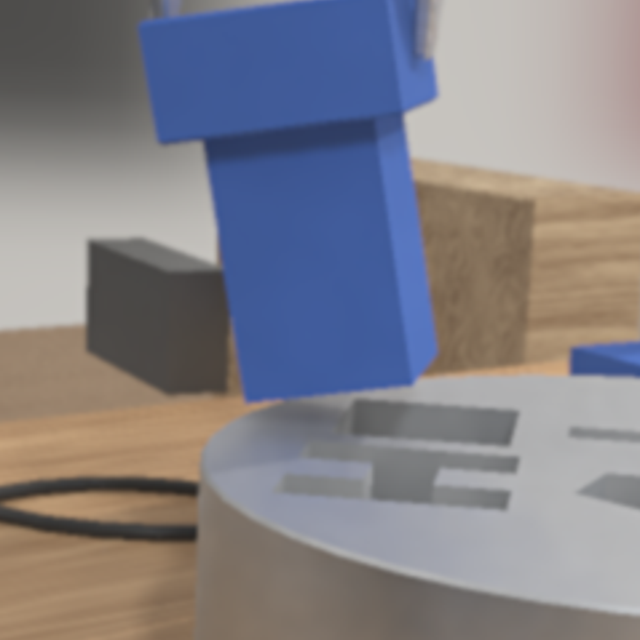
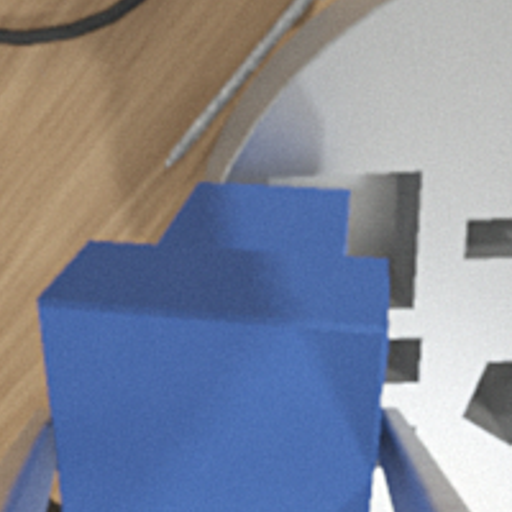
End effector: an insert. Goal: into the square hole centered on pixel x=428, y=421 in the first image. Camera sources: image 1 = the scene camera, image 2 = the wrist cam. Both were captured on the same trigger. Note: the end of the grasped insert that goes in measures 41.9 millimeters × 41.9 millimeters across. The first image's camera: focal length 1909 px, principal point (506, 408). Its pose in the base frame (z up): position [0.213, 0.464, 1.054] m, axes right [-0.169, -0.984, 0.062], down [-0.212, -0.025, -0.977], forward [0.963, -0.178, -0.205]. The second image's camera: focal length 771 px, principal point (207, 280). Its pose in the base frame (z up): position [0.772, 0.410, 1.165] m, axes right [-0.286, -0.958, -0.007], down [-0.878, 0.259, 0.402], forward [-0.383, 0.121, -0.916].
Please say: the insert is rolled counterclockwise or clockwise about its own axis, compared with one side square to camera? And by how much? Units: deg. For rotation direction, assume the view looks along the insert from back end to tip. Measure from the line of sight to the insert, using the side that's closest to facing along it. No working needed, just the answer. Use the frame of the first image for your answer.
Clockwise, 13°
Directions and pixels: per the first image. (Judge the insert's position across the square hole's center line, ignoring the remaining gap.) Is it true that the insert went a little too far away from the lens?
Yes
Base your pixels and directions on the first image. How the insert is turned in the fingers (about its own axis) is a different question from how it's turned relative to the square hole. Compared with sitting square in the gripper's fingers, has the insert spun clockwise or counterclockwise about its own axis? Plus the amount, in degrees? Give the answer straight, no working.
0°
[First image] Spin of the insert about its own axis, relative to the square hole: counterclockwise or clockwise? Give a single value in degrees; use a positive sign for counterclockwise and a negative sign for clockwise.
-3
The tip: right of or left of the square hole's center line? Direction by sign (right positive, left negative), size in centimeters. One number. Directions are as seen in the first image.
-2.19
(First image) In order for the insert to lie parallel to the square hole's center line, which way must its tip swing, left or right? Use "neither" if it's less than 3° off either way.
Left
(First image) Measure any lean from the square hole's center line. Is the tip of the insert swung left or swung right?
It's swung right.
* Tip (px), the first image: (344, 377)
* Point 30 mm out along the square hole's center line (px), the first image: (435, 305)
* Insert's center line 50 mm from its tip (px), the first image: (315, 182)
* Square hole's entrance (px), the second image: (344, 246)
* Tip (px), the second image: (271, 255)
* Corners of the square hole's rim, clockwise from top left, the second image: (268, 178), (422, 170), (414, 309), (271, 315)
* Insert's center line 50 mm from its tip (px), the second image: (244, 340)
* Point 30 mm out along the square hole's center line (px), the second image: (362, 287)
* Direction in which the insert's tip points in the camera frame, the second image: [0.20, -0.42, 0.89]
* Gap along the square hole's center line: 0.94 cm
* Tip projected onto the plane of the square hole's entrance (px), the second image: (269, 243)
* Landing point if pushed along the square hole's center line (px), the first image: (343, 413)
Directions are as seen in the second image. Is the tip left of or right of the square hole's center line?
Left
